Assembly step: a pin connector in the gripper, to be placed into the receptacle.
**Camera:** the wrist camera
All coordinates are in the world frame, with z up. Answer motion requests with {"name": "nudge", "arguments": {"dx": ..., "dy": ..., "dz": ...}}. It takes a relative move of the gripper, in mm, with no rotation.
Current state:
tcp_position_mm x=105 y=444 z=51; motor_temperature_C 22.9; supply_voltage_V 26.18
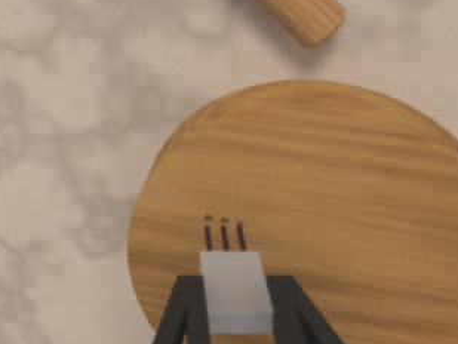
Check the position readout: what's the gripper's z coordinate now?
51
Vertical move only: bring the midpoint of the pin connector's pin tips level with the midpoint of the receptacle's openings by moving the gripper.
{"name": "nudge", "arguments": {"dx": 0, "dy": 0, "dz": -2}}
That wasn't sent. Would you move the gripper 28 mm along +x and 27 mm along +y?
{"name": "nudge", "arguments": {"dx": 28, "dy": 27, "dz": 0}}
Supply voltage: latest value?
26.18 V
